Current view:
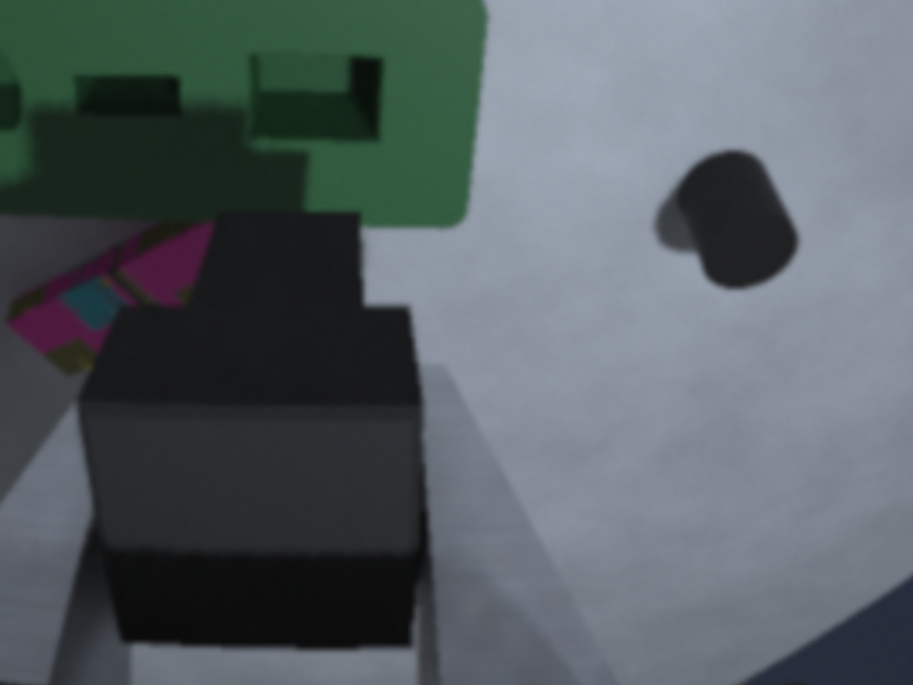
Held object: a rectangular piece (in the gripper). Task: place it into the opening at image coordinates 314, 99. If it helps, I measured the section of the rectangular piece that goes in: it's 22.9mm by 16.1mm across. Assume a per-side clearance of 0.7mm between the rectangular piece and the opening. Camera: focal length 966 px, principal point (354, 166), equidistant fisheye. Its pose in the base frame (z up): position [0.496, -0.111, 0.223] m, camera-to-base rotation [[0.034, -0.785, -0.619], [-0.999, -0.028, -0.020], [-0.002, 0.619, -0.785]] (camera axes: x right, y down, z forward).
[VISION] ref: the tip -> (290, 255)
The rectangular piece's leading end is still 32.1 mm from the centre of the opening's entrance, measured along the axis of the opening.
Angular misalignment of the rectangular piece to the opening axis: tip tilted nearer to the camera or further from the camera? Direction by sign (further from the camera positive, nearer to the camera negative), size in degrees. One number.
12

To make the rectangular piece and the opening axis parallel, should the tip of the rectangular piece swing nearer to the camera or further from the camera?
nearer

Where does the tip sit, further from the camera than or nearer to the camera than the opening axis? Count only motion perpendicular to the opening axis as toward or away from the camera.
further

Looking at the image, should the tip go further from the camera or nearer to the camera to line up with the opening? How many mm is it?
12.9 mm nearer

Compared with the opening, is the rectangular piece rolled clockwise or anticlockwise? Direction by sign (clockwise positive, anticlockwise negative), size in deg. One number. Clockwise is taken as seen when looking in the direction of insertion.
-2

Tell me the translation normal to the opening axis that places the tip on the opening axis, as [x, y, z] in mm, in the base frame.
[12.6, -2.8, -1.9]

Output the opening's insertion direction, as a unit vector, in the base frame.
[-0.14, 0.00, -0.99]

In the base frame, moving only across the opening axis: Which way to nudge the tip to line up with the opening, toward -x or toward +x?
+x

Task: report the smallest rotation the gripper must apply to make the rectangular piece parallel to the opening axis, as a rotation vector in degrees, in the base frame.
[0, -12, 0]

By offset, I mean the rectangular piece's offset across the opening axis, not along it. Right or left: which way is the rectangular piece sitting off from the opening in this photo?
left

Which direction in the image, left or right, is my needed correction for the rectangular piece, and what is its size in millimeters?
Right, 2.0 mm

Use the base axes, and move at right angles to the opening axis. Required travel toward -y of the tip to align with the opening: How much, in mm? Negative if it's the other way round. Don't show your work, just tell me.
2.8
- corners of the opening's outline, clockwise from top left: (249, 54), (382, 58), (378, 143), (250, 139)
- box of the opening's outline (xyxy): [249, 54, 382, 143]
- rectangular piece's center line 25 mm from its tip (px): (281, 325)
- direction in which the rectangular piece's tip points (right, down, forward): [-0.01, -0.31, 0.95]
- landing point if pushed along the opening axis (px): (299, 159)
